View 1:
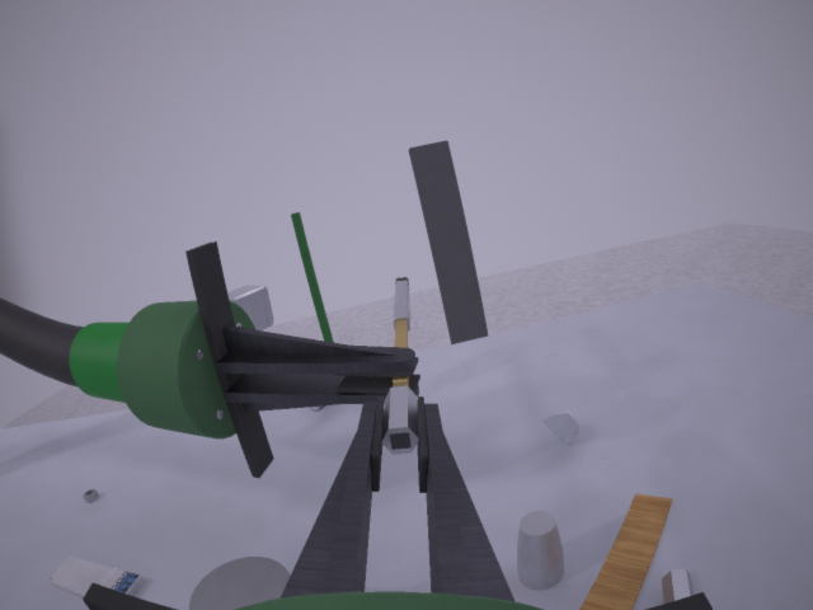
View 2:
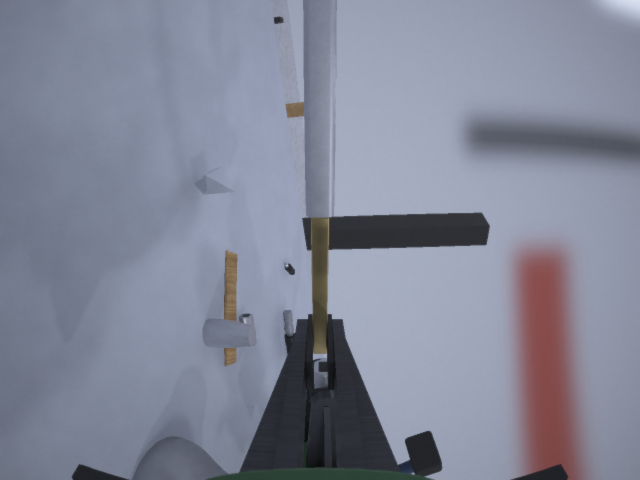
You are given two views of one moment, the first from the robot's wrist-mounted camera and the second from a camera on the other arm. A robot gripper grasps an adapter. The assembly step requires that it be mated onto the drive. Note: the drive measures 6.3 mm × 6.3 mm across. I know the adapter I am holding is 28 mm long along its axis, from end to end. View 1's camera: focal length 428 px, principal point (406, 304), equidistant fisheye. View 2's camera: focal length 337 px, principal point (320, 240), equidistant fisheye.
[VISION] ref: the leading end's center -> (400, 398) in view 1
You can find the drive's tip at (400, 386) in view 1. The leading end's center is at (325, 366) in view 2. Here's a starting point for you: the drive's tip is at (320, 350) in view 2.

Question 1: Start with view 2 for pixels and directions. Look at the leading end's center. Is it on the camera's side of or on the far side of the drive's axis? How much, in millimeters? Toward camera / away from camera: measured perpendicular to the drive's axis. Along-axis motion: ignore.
0.4 mm to the far side

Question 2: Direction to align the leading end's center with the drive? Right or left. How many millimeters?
2.6 mm left

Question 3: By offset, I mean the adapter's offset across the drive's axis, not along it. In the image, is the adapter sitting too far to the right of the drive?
Yes

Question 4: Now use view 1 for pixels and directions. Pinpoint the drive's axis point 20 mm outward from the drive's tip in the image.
(400, 412)

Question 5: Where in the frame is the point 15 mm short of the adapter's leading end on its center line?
(400, 419)

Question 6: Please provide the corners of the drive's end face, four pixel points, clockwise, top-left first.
(394, 382), (406, 380), (407, 391), (395, 392)

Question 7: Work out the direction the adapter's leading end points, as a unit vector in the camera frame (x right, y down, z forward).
[0.00, -0.32, 0.95]

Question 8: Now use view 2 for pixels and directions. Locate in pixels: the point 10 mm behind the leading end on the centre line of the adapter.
(324, 378)

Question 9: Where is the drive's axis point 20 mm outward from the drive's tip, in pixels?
(320, 374)

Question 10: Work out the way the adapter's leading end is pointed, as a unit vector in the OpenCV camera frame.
[0.00, -0.86, -0.51]

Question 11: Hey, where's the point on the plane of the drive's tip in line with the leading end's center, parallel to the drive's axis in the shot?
(325, 349)

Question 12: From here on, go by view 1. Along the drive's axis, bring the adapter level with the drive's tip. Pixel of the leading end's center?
(401, 381)
